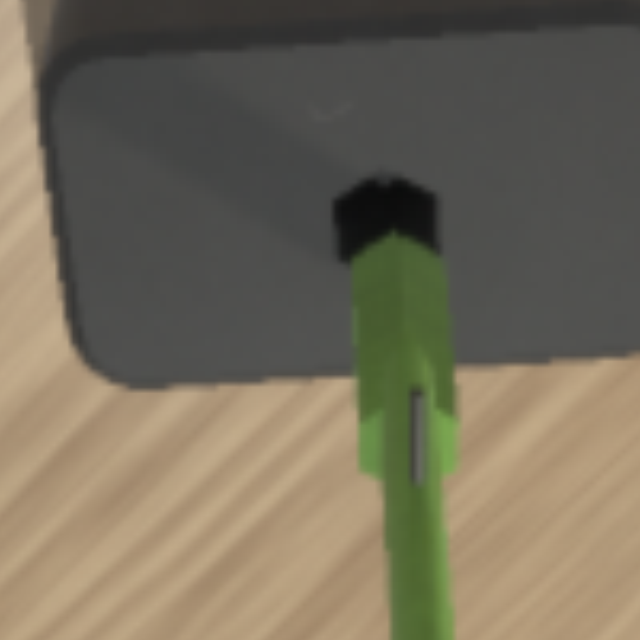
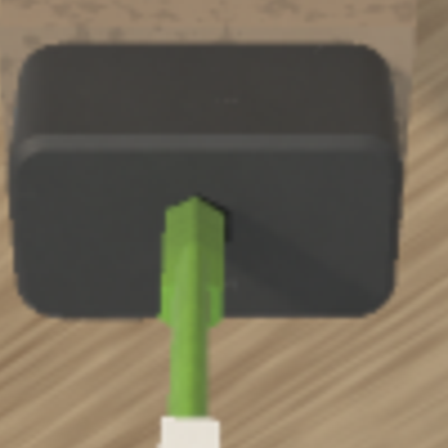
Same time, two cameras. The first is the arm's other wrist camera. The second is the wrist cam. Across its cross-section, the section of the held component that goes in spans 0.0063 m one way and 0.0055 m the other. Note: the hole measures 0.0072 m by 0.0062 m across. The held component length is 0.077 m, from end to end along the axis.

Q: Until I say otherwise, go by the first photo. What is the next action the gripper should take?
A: Tilt the held component's back end 9 degrees closer to the camera, pivoting on its tip. Twist it 4 degrees counterclockwise, as seen from its back end. Move the held component 1.6 mm closer to the camera. Then guide it straight in.
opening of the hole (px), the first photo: (386, 227)
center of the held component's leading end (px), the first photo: (395, 256)
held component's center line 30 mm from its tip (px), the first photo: (417, 556)
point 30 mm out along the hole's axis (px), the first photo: (399, 443)
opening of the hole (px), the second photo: (198, 225)
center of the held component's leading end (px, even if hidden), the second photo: (193, 213)
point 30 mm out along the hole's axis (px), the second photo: (196, 418)
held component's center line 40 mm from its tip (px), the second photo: (188, 416)
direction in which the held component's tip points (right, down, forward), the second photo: [0.00, -0.58, 0.82]
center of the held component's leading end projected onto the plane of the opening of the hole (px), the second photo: (193, 211)
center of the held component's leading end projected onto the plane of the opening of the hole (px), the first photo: (395, 253)
